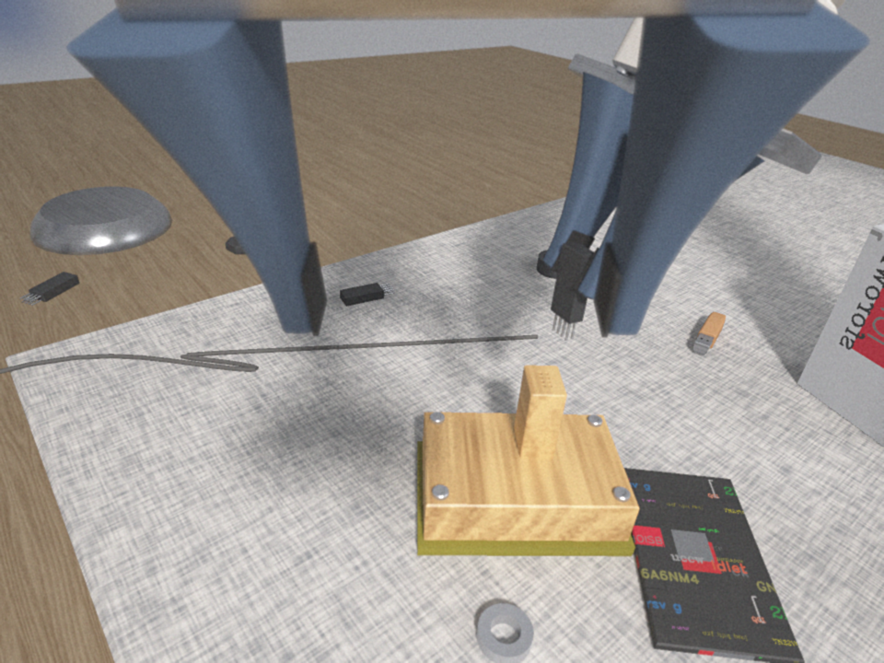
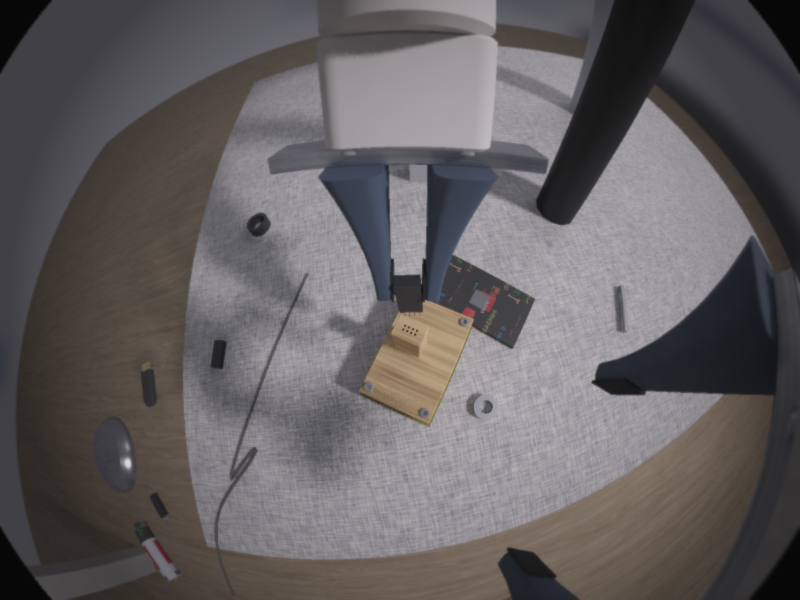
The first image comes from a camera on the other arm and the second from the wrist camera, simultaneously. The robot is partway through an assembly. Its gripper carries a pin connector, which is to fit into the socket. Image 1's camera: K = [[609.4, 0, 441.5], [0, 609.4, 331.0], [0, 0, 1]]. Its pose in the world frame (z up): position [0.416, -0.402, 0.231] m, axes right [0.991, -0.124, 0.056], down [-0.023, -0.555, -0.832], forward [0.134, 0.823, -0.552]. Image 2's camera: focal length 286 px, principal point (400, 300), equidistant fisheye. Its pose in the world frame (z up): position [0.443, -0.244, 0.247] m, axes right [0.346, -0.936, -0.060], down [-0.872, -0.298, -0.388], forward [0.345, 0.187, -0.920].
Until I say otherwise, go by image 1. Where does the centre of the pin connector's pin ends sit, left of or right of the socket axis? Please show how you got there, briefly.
Bottom at (562, 334), socket at (545, 379)
Gap along the axis ≈ 21.5 mm
Pushed straight in, it lands at (553, 380)
Its miss has a component of 8.3 px right
Scale that way ≈ 2.65 px/mm
Offset = 8.3 / 2.65 = 3.1 mm
So: right
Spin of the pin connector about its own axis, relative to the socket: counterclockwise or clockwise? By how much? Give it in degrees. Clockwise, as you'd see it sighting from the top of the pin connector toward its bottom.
counterclockwise, 24°
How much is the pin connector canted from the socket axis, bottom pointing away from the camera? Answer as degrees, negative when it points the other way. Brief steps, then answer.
Bottom at (562, 334)
30 mm back along its center line: (577, 258)
If it were straight, that would be at (577, 260)
The difference has a component of 2.6 px away from the camera
At about 1.28 px/mm, that's 2.6 / 1.28 = 2.0 mm
Its top leans asin(2.0 / 30) = 4° that way, so its bottom points toward the camera
So: -4
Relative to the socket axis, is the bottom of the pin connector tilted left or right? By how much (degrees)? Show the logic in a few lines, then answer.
Bottom at (562, 334)
30 mm back along its center line: (577, 258)
If it were straight, that would be at (577, 260)
The difference has a component of 0.2 px right
At about 3.01 px/mm, that's 0.2 / 3.01 = 0.1 mm
Its top leans asin(0.1 / 30) = 0° that way
So: 0°
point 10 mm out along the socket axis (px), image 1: (549, 358)
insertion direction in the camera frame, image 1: [-0.06, 0.83, 0.55]
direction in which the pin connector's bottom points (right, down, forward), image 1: [-0.08, 0.87, 0.50]
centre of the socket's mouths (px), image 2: (409, 329)
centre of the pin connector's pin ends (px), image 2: (412, 313)
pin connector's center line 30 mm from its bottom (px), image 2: (407, 285)
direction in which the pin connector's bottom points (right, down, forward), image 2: [0.11, 0.43, 0.90]
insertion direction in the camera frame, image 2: [0.06, 0.39, 0.92]
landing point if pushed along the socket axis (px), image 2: (413, 325)
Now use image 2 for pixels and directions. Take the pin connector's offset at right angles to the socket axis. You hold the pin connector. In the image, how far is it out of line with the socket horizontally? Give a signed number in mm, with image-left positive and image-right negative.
-2.1 mm
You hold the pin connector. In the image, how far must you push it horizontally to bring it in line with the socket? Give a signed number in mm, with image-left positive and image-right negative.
+2.1 mm
